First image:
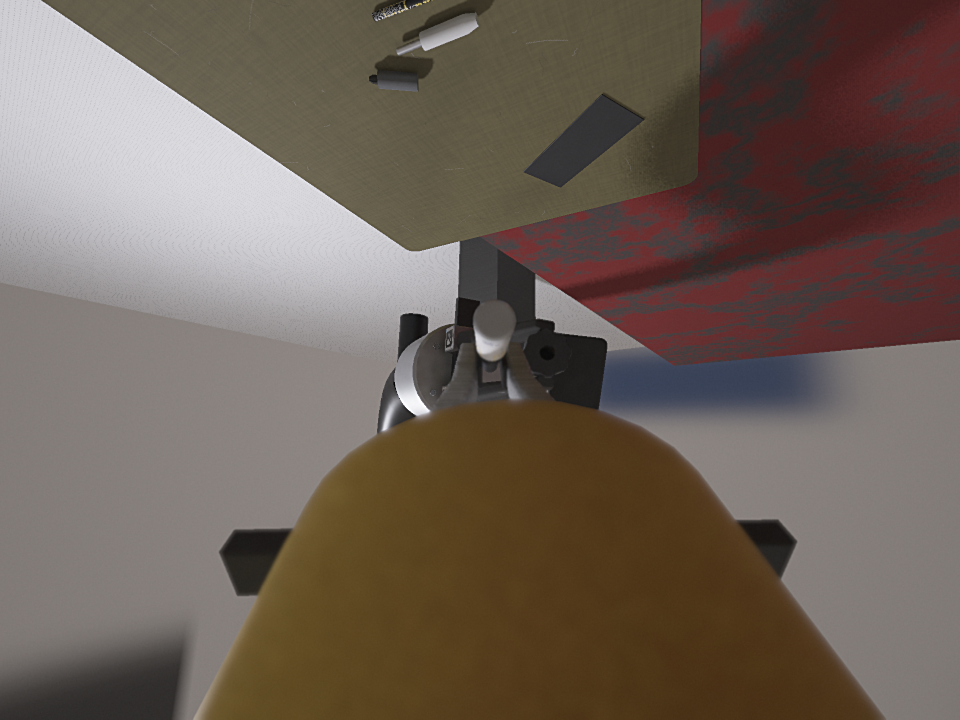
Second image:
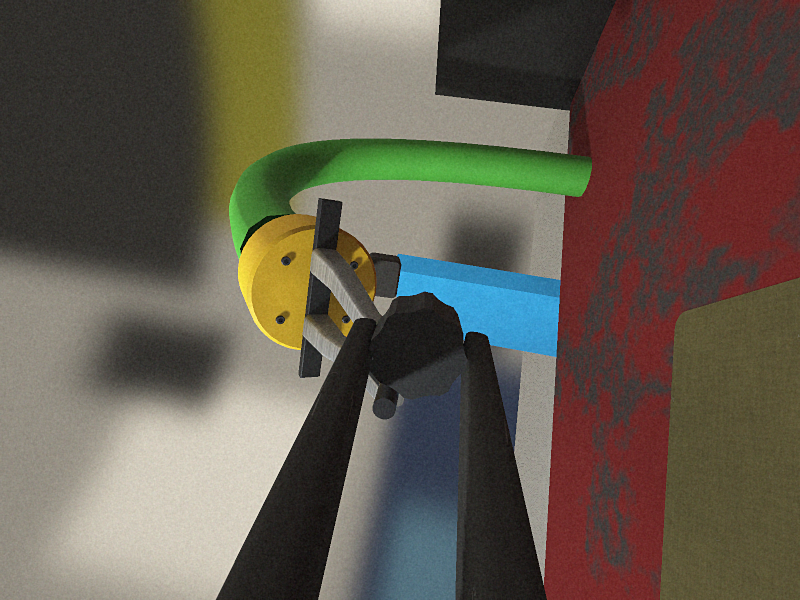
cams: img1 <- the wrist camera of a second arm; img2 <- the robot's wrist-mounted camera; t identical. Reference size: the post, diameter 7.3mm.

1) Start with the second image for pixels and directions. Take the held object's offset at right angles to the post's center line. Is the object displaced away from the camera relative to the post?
No

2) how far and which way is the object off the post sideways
5.8 mm right
